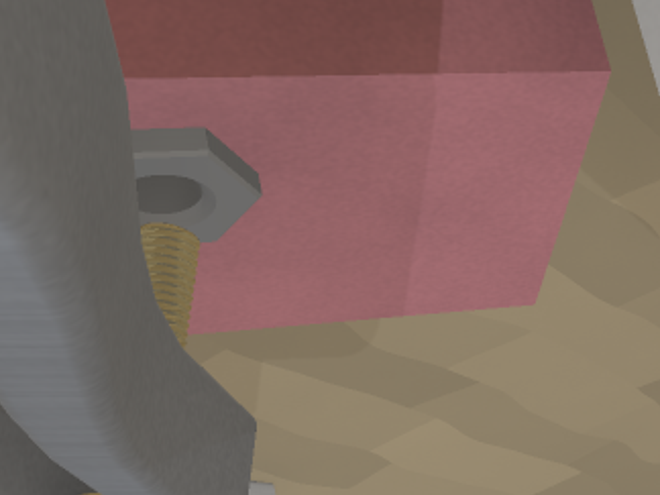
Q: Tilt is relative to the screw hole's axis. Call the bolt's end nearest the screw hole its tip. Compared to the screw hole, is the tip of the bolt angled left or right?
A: Right.

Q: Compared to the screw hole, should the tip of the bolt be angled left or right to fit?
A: Left.

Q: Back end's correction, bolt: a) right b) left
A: a
